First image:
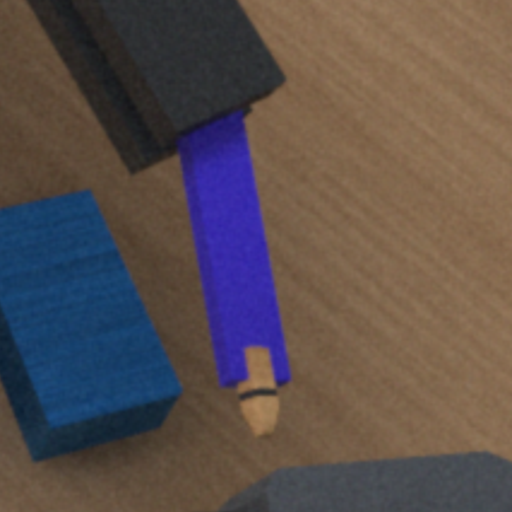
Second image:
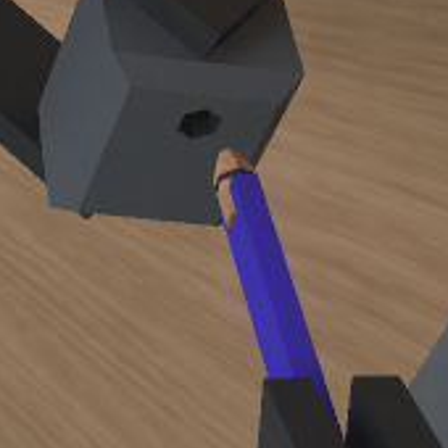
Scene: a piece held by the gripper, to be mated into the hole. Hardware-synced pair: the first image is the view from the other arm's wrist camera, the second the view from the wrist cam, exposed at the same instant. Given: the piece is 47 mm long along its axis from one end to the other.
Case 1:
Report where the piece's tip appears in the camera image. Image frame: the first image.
(265, 435)

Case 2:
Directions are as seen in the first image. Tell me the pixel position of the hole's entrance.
(292, 482)

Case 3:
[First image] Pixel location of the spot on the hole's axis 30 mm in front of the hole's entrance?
(237, 173)

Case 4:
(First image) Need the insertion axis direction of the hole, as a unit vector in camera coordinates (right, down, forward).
[0.10, 0.94, -0.32]

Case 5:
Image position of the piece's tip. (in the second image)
(226, 154)

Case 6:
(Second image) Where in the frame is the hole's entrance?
(199, 124)

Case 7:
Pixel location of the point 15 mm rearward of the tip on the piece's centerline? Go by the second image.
(266, 283)

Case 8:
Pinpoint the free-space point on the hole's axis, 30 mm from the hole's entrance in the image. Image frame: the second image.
(257, 385)

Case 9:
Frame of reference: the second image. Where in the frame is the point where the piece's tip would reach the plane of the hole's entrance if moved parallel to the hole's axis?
(218, 117)

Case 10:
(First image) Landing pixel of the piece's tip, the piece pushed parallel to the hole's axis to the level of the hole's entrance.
(274, 486)

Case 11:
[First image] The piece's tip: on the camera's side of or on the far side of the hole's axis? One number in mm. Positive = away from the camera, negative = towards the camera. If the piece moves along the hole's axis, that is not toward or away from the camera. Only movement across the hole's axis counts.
0.9

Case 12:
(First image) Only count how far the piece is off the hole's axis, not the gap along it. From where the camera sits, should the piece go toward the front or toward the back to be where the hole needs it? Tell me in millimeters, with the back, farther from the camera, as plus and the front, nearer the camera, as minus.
-0.9 mm

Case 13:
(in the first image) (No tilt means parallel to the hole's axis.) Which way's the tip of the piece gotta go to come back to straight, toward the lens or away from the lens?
Away

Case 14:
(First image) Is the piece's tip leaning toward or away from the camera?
It's leaning toward the camera.

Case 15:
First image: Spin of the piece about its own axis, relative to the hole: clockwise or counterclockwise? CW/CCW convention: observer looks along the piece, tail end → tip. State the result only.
counterclockwise

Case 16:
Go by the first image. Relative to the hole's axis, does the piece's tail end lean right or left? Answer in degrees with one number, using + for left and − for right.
0.4

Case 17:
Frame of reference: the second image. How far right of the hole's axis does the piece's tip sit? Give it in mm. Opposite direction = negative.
1.9

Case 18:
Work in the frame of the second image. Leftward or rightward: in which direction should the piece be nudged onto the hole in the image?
Leftward
